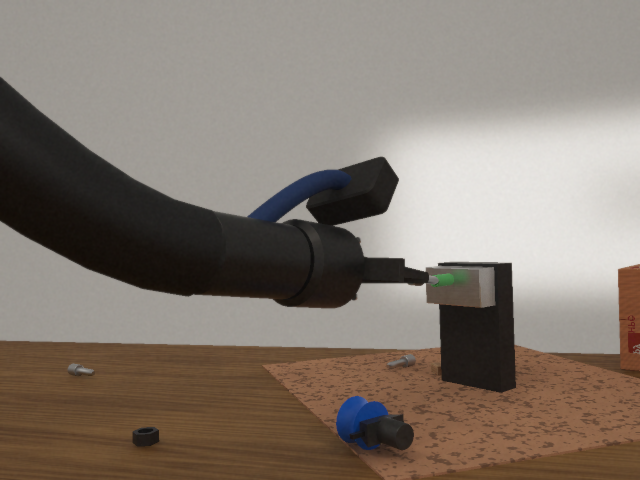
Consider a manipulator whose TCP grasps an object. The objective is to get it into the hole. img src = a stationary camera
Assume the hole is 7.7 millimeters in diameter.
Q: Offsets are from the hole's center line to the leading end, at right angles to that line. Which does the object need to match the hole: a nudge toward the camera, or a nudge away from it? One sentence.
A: It needs a nudge away from the camera.
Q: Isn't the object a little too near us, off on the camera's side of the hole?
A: Yes
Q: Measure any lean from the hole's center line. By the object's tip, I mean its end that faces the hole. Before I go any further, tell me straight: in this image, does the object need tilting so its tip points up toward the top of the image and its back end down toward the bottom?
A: Yes
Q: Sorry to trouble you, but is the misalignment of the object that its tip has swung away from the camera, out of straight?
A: Yes
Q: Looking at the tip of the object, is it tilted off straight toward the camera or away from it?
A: Away
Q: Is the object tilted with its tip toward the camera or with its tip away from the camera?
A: It's tilted 9° with its tip away from the camera.
